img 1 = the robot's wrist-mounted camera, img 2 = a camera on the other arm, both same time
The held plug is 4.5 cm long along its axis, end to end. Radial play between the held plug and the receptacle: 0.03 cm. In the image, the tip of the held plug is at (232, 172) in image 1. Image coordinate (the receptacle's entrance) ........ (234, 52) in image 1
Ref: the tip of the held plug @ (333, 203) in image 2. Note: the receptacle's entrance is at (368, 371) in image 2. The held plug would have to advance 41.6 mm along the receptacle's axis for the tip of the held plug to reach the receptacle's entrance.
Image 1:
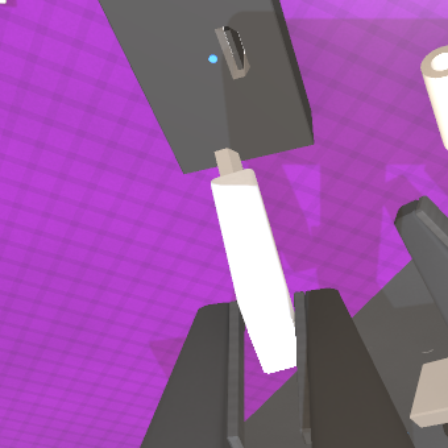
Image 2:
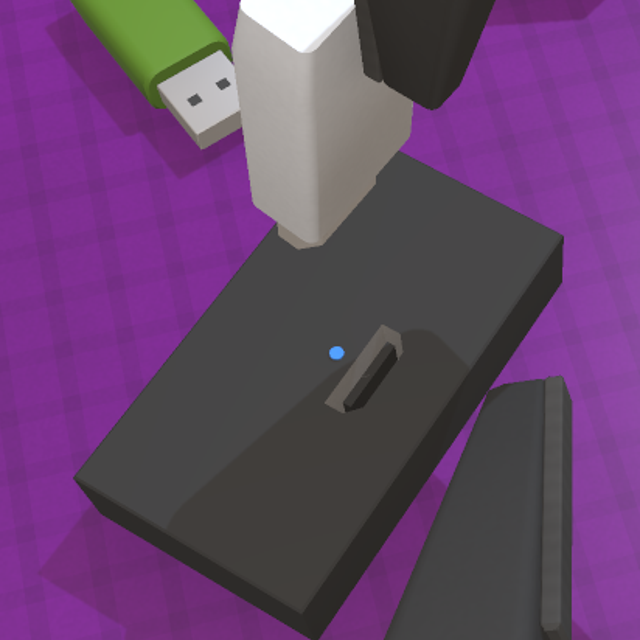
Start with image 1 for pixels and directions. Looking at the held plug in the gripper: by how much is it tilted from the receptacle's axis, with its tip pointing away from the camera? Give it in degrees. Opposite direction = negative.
+1

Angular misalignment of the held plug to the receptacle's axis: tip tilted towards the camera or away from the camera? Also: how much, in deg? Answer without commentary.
1° away

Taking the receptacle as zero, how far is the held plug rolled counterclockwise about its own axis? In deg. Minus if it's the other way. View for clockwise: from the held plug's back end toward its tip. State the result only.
-4

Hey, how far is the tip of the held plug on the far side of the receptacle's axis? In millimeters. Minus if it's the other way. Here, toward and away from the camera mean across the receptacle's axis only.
-0.7

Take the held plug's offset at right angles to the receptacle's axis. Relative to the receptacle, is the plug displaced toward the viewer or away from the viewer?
Toward the viewer
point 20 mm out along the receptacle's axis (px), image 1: (234, 107)
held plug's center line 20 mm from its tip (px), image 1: (250, 242)
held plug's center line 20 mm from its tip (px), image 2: (331, 116)
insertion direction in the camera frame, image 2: [-0.03, 0.41, 0.91]
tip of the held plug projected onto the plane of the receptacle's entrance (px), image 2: (371, 367)
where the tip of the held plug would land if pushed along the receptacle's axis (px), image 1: (233, 50)
